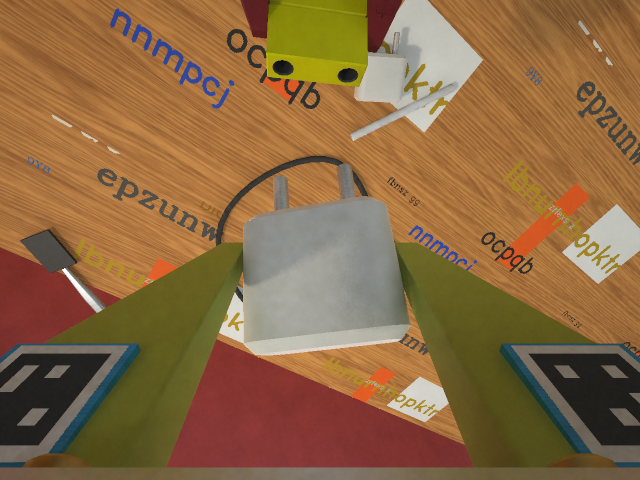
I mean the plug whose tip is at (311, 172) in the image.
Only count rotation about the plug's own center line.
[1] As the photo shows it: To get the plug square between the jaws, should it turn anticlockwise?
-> No
